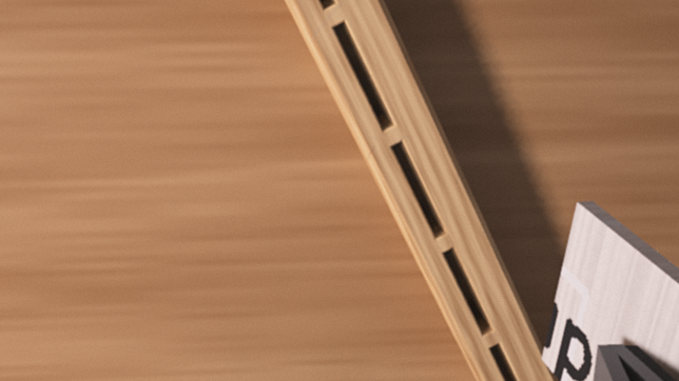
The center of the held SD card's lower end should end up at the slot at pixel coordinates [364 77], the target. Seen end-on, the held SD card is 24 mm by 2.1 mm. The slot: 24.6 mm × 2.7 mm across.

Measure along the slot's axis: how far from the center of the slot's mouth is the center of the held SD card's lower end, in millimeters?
Can't tell exactly when looking along the axis: about 63 to 82 mm. A side view would settle it.
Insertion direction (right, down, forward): [-0.07, -0.36, 0.93]

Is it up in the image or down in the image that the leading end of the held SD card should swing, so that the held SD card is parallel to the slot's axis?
Down

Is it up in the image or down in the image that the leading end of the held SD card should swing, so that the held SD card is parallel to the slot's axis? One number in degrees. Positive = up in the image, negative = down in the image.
-7.5
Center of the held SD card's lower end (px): (565, 283)
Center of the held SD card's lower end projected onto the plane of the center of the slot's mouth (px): (425, 148)

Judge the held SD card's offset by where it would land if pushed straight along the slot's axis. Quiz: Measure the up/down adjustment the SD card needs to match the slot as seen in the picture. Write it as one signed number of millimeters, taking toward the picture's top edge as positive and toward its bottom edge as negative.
+15.4 mm

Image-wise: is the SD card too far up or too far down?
Too far down

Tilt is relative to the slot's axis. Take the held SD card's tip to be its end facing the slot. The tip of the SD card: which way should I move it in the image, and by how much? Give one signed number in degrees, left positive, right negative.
-7.0°

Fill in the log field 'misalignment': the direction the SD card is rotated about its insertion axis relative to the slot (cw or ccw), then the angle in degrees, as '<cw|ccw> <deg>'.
cw 28.2

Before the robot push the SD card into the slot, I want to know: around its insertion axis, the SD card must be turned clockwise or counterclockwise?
Counterclockwise
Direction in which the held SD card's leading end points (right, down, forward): [-0.19, -0.47, 0.86]
